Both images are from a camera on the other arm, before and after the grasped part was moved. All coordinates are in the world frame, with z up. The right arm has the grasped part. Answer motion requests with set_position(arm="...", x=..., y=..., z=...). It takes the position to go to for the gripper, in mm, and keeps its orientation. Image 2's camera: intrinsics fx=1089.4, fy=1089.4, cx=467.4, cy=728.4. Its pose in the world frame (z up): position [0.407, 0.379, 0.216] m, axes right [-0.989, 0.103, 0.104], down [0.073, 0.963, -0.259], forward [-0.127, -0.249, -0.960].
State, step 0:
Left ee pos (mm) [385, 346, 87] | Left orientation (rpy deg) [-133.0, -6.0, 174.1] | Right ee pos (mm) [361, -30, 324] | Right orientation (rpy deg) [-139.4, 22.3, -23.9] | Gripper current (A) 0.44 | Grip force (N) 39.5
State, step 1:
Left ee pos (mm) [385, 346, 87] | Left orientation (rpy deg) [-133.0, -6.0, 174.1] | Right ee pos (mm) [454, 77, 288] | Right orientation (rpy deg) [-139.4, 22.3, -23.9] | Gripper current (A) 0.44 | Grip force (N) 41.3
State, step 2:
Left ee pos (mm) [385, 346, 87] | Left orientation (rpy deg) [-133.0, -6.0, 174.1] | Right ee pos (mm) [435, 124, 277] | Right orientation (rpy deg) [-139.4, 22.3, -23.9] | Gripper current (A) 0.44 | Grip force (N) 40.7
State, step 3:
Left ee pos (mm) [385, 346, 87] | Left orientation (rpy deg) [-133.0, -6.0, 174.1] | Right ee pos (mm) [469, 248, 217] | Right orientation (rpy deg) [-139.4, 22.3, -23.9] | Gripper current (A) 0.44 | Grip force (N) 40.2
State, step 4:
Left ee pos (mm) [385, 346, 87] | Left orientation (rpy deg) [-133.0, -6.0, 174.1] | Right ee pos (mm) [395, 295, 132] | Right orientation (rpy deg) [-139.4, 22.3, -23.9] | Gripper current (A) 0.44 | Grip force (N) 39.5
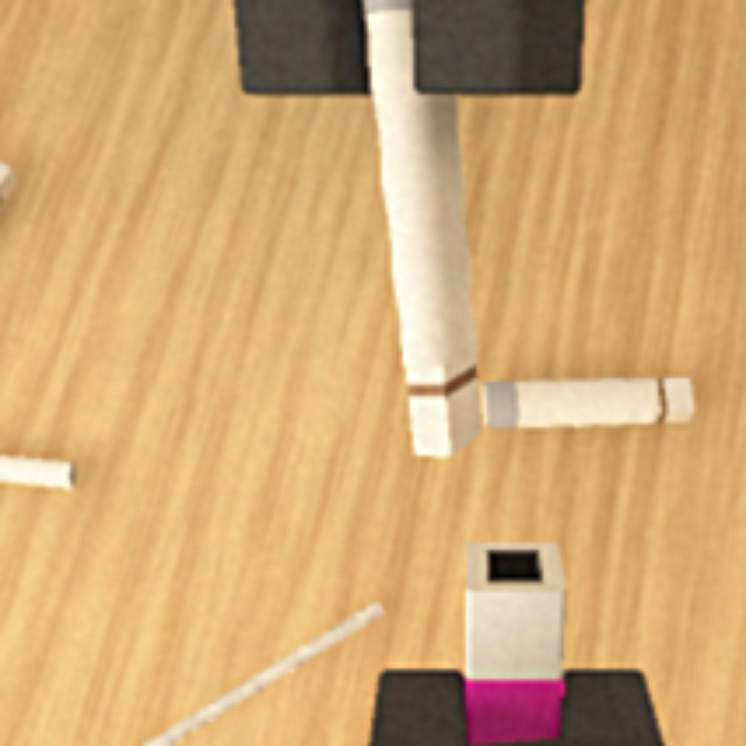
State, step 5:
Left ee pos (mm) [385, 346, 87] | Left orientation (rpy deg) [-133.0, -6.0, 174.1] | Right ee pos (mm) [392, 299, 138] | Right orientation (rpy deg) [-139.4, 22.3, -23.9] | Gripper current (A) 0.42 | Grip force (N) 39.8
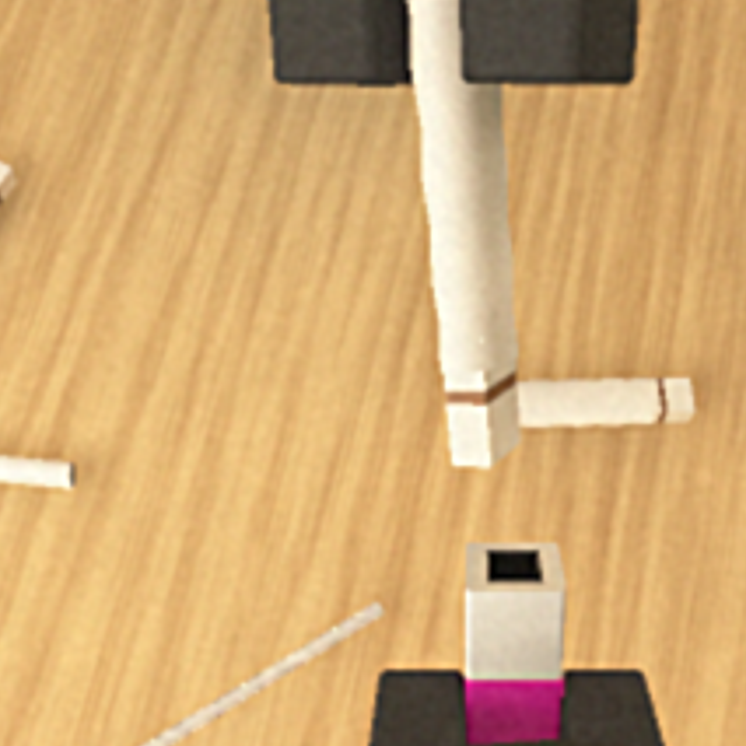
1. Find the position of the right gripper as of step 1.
[454, 77, 288]

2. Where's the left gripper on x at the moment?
385 mm
